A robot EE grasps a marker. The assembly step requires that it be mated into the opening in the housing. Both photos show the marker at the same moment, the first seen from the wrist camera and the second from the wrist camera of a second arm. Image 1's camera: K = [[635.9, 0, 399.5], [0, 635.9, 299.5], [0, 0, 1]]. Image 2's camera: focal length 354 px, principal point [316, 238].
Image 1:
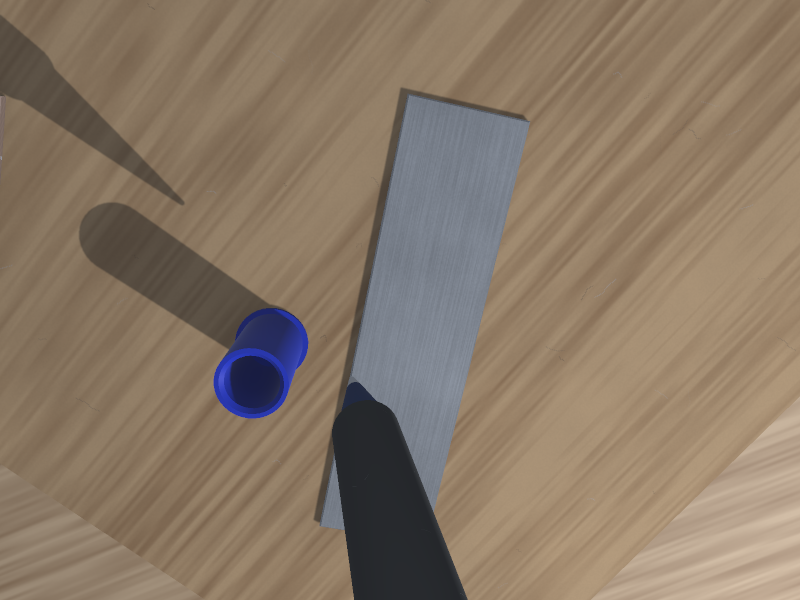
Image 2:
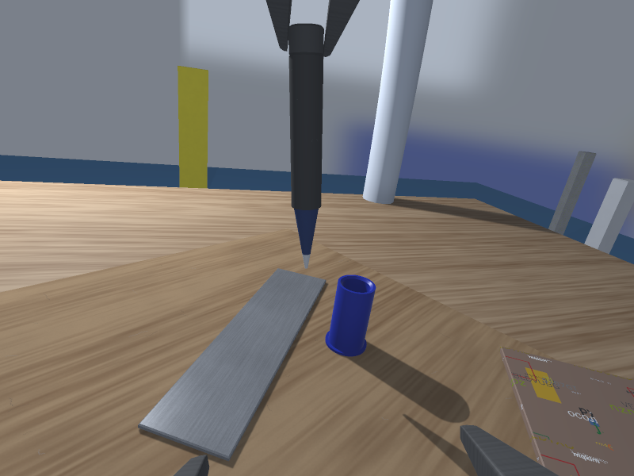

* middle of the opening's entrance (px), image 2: [356, 283]

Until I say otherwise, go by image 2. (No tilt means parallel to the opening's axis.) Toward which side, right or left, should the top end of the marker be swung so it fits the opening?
right

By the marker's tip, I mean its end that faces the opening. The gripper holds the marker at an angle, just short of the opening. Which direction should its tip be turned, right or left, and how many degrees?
Left, 7 degrees
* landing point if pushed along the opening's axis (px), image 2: [304, 279]
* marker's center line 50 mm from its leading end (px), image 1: [370, 450]
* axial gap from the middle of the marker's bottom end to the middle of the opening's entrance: 8.1 mm
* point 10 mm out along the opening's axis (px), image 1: [245, 395]
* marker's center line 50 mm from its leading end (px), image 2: [306, 187]

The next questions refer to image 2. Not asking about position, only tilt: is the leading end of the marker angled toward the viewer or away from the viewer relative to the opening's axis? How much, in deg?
away, 1°
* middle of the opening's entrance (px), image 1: [251, 383]

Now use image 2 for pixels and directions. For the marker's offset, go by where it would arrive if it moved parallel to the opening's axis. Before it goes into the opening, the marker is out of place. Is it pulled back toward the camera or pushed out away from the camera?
Pulled back

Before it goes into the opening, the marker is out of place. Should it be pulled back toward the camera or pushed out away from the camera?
Pushed out
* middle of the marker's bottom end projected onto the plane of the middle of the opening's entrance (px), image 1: [352, 370]
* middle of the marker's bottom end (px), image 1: [352, 378]
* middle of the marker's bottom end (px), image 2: [306, 268]

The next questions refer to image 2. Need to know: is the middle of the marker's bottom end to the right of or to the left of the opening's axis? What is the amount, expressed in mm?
left, 32.4 mm

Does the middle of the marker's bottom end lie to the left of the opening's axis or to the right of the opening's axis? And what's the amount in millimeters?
left, 32.4 mm
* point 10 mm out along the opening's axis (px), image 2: [359, 269]
